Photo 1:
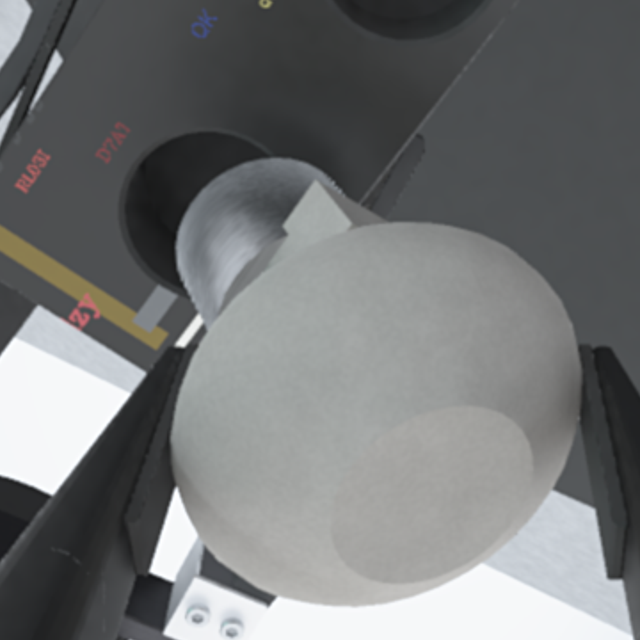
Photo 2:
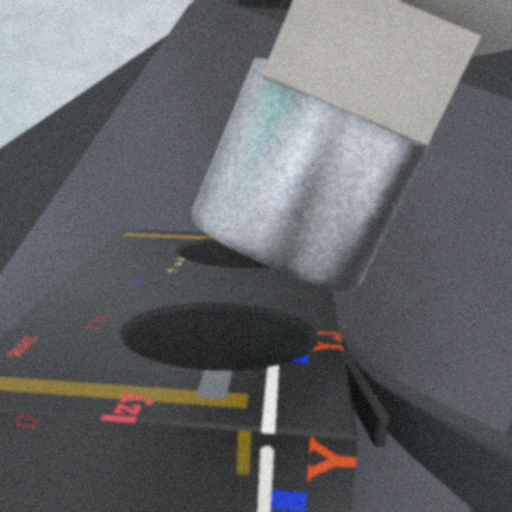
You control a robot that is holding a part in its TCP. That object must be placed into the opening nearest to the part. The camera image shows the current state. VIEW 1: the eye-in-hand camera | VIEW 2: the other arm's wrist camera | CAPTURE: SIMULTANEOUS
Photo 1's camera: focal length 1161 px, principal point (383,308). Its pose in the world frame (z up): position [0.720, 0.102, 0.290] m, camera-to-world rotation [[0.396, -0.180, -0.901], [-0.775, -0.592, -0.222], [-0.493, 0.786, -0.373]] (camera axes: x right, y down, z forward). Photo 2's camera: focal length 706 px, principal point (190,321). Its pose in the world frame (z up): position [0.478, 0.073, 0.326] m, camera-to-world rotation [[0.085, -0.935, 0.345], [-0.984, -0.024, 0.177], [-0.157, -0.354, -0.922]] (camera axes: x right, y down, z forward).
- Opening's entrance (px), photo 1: (210,217)
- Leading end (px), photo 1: (263,238)
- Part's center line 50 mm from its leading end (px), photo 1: (367,396)
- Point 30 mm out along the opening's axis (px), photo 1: (190,277)
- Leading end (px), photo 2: (272,253)
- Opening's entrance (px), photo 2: (218,332)
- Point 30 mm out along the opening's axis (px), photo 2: (223,152)
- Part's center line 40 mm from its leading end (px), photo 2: (377,22)
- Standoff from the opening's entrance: 1.3 cm
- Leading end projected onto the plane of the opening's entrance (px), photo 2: (268,322)
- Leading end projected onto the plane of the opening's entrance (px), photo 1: (268,216)
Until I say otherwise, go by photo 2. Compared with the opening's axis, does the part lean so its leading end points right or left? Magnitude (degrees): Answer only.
Left, 21°
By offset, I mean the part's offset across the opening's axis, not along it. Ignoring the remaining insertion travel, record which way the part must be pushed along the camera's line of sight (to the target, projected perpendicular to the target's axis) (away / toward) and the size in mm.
Toward, 6 mm
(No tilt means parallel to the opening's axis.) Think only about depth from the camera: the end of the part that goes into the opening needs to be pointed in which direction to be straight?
Away from the camera
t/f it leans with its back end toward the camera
false
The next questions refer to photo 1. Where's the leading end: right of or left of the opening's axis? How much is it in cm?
Right, 1.0 cm
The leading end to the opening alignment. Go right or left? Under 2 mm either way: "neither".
Left
